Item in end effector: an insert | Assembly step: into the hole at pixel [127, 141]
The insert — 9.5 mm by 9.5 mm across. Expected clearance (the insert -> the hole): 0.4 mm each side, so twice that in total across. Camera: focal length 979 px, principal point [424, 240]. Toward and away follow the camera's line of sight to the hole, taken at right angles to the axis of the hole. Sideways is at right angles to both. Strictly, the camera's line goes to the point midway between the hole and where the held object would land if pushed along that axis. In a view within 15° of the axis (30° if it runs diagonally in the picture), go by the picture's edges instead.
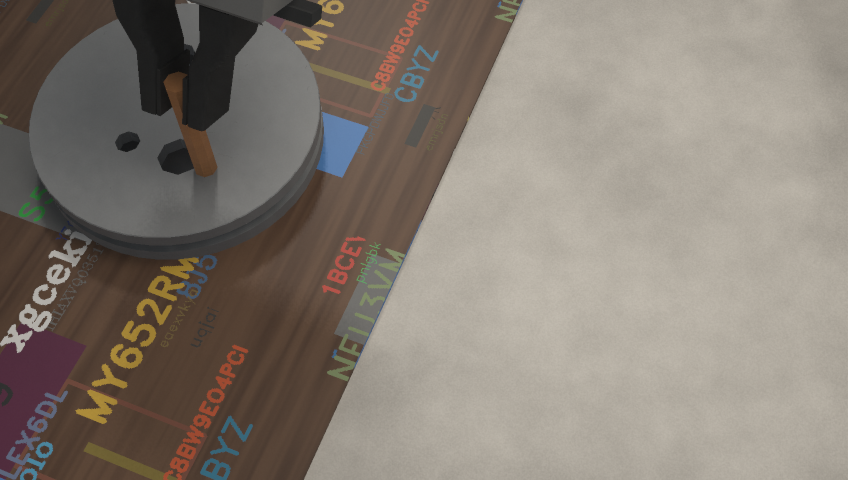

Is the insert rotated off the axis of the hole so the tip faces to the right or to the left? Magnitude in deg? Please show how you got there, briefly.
Tip at [205, 167]
50 mm back along its center line: [181, 94]
If it were straight, that would be at [180, 96]
The difference has a component of 0.9 px to the right
At about 2.62 px/mm, that's 0.9 / 2.62 = 0.3 mm
Its rear end leans asin(0.3 / 50) = 0° that way
Answer: 0 deg
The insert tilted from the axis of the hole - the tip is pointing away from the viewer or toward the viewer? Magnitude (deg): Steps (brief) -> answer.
Tip at [205, 167]
50 mm back along its center line: [181, 94]
If it were straight, that would be at [180, 96]
The difference has a component of 1.2 px away from the viewer
At about 2.04 px/mm, that's 1.2 / 2.04 = 0.6 mm
Its rear end leans asin(0.6 / 50) = 1° that way, so its tip points toward the viewer
Answer: 1 deg toward
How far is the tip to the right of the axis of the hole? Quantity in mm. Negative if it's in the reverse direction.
26.8
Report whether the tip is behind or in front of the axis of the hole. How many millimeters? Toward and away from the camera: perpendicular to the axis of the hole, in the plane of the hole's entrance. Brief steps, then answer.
Tip at [205, 167], hole at [127, 141]
Gap along the axis ≈ 0.2 mm
Pushed straight in, it lands at [205, 167]
Its miss has a component of 51.3 px toward the viewer
Scale that way ≈ 1.86 px/mm
Offset = 51.3 / 1.86 = 27.6 mm
Answer: 27.6 mm in front
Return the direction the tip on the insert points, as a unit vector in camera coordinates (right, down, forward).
[0.00, 0.50, 0.87]
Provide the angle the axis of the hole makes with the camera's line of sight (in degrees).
38
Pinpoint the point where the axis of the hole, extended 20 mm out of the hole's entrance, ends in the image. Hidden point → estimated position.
[115, 114]
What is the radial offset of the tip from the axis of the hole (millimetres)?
38.4
